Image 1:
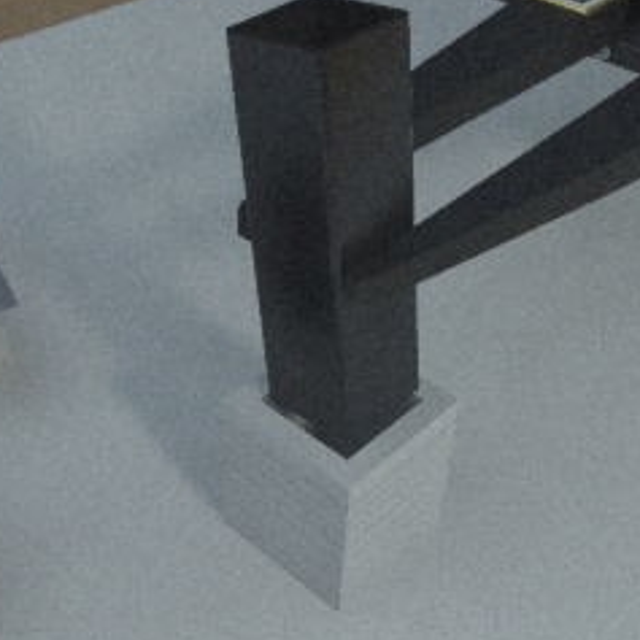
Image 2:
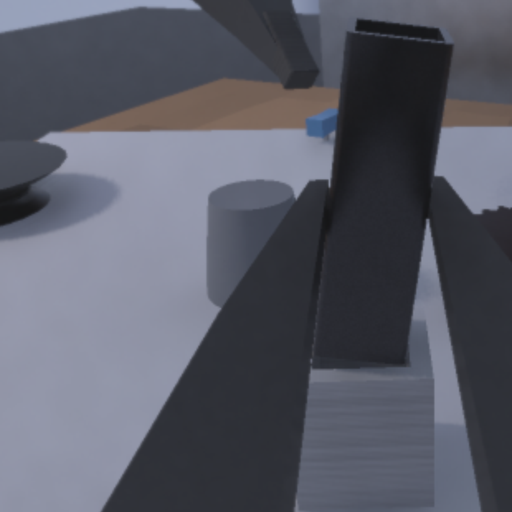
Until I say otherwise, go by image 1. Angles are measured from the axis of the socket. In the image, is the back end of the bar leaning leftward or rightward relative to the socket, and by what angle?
Leftward, 6.9°
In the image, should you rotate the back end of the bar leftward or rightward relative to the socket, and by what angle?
Rightward, 6.9°
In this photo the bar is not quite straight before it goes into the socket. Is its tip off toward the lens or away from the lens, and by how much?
Toward the lens, 5.1°
